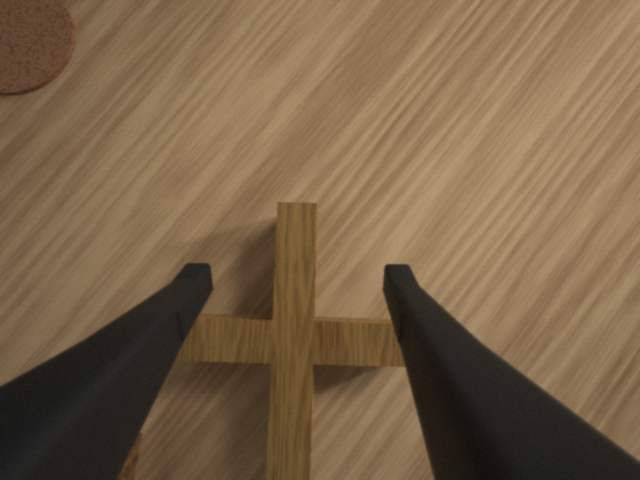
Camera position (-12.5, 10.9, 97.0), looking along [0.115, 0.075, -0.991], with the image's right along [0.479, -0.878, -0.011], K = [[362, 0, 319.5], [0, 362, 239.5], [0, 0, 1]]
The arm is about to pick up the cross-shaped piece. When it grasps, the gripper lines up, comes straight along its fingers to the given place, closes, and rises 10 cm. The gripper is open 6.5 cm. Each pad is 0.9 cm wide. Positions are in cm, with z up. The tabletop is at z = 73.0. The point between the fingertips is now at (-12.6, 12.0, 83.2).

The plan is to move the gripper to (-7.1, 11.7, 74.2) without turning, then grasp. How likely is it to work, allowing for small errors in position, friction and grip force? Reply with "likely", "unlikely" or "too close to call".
unlikely

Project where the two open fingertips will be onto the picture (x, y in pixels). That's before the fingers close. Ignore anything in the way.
(302, 209) and (403, 209)

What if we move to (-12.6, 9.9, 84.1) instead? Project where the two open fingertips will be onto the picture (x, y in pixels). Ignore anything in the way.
(257, 305) and (442, 307)

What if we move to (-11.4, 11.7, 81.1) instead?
(248, 259) and (395, 260)

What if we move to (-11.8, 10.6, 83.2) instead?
(256, 276) and (428, 277)

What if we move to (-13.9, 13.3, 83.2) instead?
(166, 291) and (338, 293)

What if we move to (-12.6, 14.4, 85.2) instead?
(134, 241) and (329, 242)

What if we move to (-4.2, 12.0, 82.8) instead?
(318, 100) and (473, 101)

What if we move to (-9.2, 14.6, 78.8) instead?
(229, 199) and (355, 199)

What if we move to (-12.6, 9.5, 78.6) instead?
(283, 304) and (412, 305)
